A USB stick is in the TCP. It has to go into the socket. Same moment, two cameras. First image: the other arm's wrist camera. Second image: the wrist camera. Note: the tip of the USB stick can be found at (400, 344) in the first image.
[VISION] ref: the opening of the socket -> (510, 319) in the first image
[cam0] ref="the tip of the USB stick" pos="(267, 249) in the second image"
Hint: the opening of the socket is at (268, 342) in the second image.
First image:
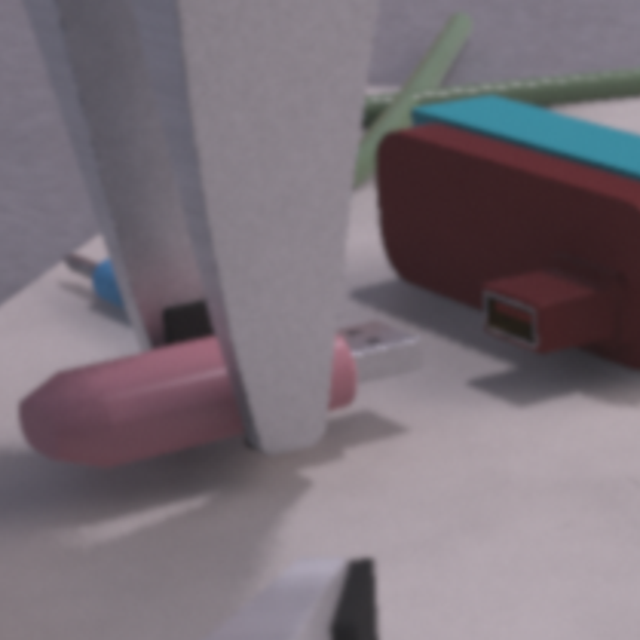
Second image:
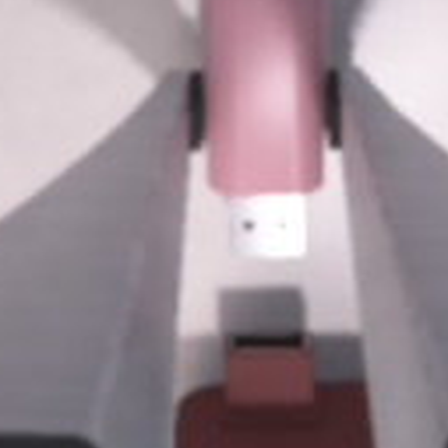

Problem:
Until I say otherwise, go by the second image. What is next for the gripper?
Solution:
It's lined up and straight, so guide it straight in.
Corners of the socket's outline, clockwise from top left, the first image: (485, 293), (533, 311), (535, 345), (487, 326)
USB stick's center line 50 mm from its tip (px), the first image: (59, 424)
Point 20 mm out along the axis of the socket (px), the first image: (391, 347)
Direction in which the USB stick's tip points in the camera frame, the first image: [0.75, -0.25, 0.61]
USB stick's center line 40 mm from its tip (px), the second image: (263, 16)
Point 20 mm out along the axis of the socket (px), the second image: (266, 240)
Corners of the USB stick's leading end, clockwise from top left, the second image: (230, 243), (303, 242), (304, 255), (230, 256)
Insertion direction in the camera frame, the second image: [-0.02, 0.94, 0.34]
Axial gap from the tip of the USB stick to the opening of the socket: 18.5 mm
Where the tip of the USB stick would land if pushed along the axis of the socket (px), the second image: (269, 342)
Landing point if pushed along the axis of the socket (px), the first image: (509, 318)
